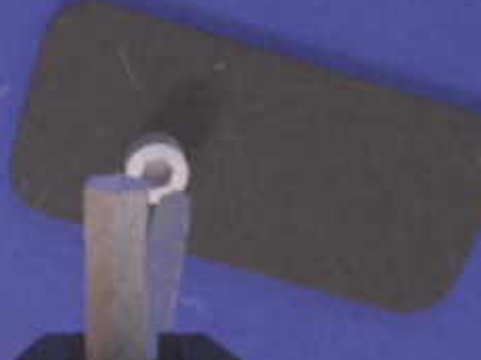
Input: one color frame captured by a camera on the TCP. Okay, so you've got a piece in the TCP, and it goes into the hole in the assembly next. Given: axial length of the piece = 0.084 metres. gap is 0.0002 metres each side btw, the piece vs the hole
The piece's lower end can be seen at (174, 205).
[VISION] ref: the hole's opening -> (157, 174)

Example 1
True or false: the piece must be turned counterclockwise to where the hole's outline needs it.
False
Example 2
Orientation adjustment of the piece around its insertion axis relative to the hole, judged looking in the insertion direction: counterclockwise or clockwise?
clockwise
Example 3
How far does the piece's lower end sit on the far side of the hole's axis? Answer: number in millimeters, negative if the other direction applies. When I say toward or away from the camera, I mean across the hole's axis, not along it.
0.8
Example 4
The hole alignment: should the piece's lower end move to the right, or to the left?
Left
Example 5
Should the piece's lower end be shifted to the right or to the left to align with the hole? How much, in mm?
Left, 1.9 mm
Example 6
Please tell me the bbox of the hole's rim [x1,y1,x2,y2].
[140, 157, 173, 190]
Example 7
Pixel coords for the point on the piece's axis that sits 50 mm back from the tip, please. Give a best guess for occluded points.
(146, 335)
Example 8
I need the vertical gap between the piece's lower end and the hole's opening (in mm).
16.7 mm
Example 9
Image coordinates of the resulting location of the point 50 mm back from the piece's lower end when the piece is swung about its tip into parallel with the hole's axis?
(202, 334)
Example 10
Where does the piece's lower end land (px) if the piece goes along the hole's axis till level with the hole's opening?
(168, 176)
